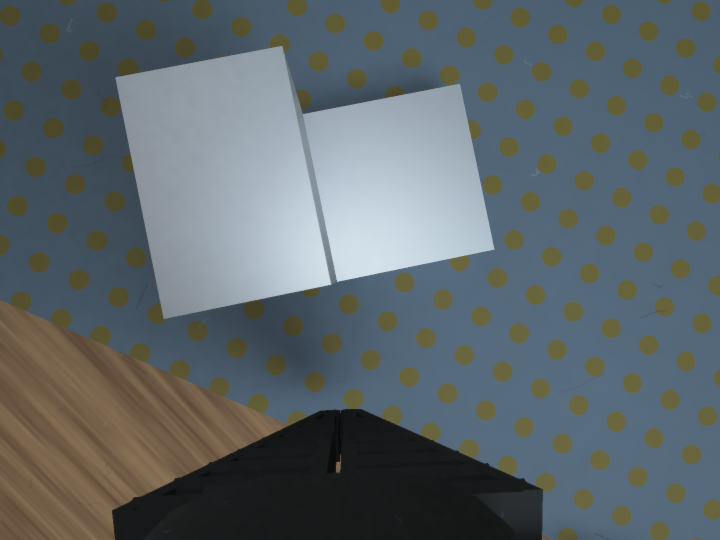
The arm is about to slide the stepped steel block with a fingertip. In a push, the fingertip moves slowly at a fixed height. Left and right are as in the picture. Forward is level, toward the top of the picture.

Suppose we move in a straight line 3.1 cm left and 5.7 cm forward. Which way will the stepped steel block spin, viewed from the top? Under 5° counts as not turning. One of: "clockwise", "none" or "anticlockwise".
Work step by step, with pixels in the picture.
The push goes from [341, 421] to [243, 242].
In the picture, it goes mostly up.
The center of mass is at [293, 197].
The push's line passes left of the center of mass.
Pushing up, left of the center of mass, turns it clockwise.
Answer: clockwise

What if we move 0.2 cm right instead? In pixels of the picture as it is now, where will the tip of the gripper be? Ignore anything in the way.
[347, 421]
